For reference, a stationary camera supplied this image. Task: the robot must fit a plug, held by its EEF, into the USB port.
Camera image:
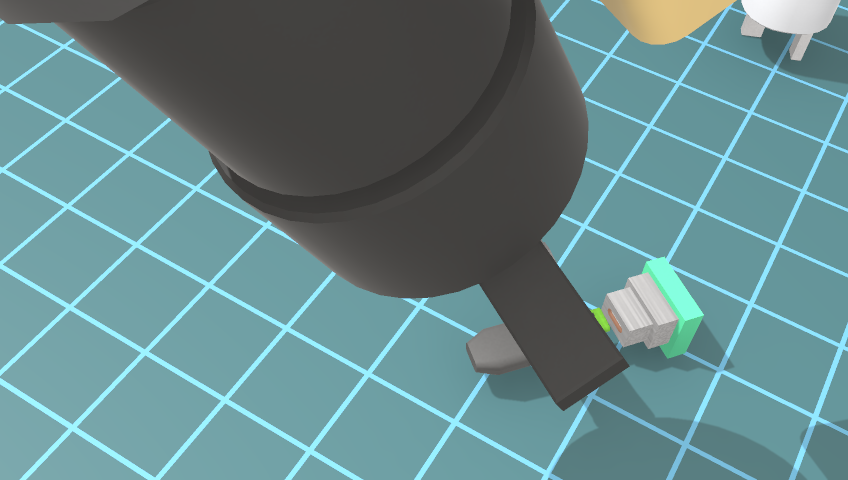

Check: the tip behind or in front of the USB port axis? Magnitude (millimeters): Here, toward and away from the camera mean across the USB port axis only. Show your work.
Tip at (604,319), USB port at (614,320)
Gap along the axis ≈ 3.6 mm
Pushed straight in, it lands at (615,316)
Its miss has a component of 1.8 px toward the viewer
Scale that way ≈ 1.46 px/mm
Offset = 1.8 / 1.46 = 1.2 mm
Final answer: In front, 1.2 mm

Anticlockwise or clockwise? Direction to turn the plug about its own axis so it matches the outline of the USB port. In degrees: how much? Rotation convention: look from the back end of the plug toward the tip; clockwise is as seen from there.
Anticlockwise, 1°

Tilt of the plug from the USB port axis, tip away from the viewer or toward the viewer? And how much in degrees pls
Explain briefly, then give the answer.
Tip at (604,319)
30 mm back along its center line: (510,346)
If it were straight, that would be at (513,346)
The difference has a component of 2.6 px away from the viewer
At about 1.13 px/mm, that's 2.6 / 1.13 = 2.3 mm
Its back end leans asin(2.3 / 30) = 4° that way, so its tip points toward the viewer
Final answer: Toward, 4°
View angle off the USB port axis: 65°
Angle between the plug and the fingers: 64°
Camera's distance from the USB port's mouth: 29.2 cm
